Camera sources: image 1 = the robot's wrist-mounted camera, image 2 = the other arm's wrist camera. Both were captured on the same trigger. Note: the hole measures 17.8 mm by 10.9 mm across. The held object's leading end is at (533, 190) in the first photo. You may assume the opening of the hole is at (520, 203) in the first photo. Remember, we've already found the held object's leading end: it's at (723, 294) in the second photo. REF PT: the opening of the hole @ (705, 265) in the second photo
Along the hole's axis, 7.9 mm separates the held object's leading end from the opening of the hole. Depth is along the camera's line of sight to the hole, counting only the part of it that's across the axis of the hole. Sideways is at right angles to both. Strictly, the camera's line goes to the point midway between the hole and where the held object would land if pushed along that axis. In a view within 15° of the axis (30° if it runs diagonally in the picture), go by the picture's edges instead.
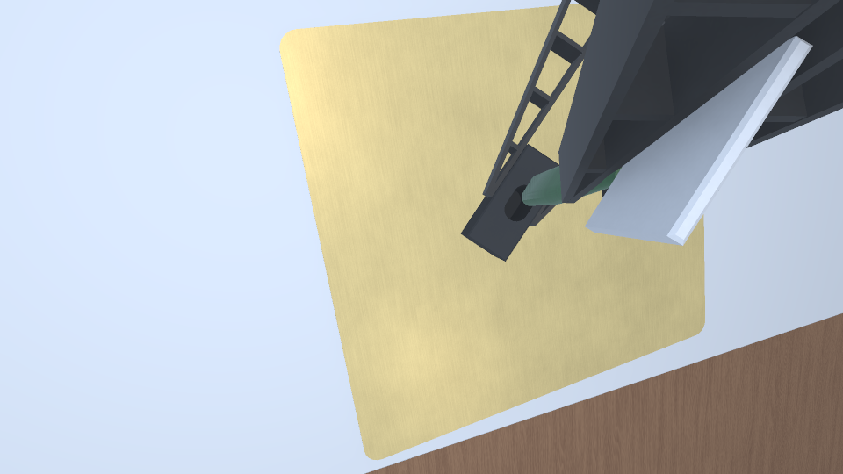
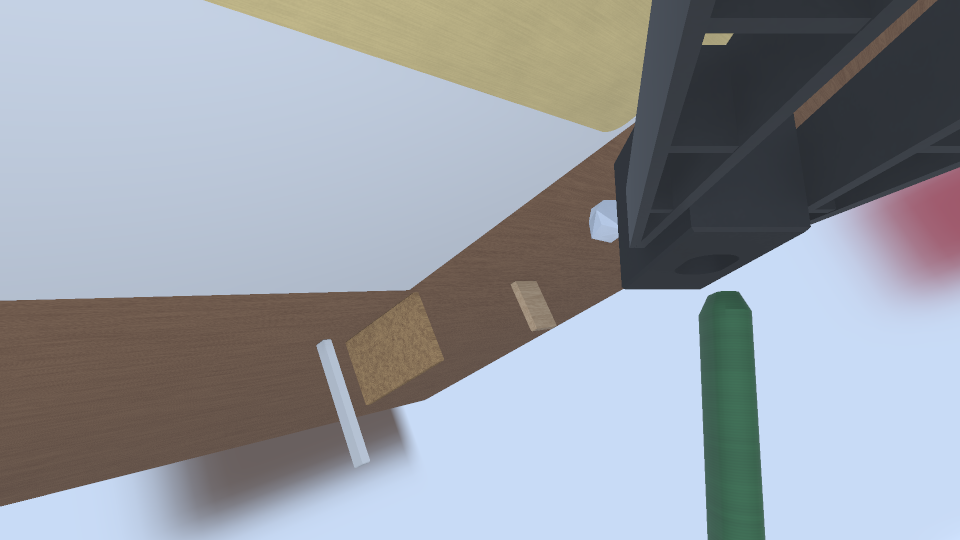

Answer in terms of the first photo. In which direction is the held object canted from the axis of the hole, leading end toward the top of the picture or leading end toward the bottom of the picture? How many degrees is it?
0.9° up

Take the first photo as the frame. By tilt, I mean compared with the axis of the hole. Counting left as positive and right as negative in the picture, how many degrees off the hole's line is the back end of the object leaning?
3.3°

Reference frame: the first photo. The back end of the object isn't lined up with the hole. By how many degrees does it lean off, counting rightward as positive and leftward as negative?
-3.3°

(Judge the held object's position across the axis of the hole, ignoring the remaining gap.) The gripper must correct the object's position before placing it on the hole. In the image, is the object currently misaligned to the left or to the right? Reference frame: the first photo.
To the right

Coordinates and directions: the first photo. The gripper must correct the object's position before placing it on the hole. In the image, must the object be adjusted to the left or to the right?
To the left

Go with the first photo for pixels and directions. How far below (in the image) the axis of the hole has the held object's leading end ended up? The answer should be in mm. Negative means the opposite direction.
-5.3

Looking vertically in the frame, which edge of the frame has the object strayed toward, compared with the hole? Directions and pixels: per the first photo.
The top edge

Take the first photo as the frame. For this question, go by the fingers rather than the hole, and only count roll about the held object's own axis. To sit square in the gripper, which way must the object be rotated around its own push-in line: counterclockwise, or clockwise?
It must be rotated counterclockwise, by 30.8 degrees.

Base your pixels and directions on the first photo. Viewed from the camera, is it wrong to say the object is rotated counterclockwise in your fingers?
Yes
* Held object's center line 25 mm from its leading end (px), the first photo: (544, 188)
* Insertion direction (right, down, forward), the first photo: [-0.01, -0.04, 1.00]
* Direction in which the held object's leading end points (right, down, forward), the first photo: [0.05, -0.05, 1.00]
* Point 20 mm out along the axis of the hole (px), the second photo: (714, 356)
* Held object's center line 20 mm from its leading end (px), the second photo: (728, 393)
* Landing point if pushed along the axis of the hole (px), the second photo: (719, 257)
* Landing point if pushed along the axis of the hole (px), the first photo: (529, 191)

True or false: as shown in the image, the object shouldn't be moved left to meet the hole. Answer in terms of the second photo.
False

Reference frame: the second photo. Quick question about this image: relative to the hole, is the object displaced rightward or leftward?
It's displaced rightward.
